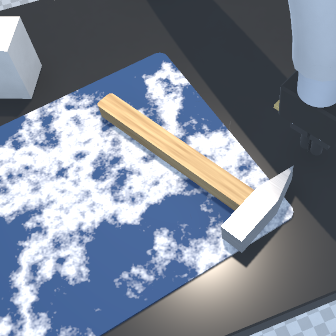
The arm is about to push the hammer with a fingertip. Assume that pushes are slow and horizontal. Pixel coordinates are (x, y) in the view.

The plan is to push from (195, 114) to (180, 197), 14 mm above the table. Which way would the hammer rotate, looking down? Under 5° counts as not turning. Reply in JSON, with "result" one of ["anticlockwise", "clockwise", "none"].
{"result": "anticlockwise"}
